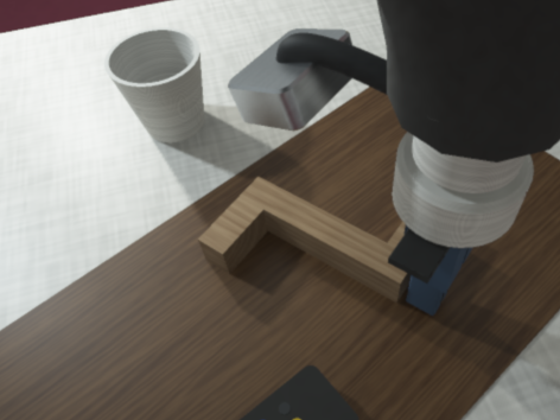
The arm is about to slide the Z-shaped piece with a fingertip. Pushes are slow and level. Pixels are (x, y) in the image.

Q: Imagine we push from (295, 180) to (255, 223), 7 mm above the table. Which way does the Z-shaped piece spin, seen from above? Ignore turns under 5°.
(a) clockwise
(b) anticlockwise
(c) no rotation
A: b
